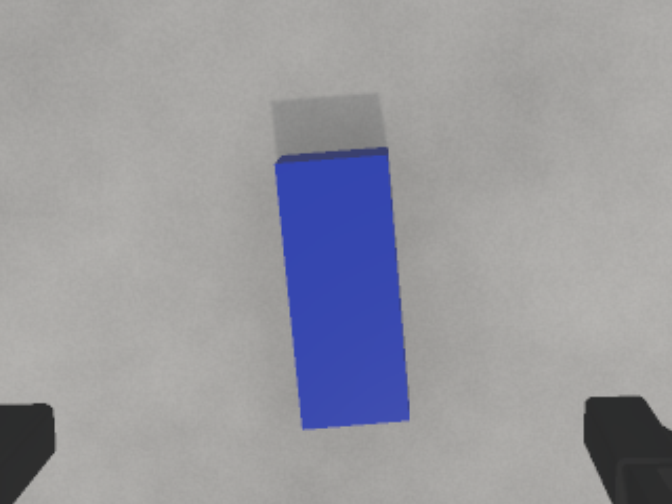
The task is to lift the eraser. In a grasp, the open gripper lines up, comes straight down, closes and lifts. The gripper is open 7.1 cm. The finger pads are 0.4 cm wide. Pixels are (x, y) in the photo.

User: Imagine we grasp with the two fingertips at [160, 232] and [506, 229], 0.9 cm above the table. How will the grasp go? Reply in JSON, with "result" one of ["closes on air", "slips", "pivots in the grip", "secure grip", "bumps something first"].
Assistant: {"result": "secure grip"}
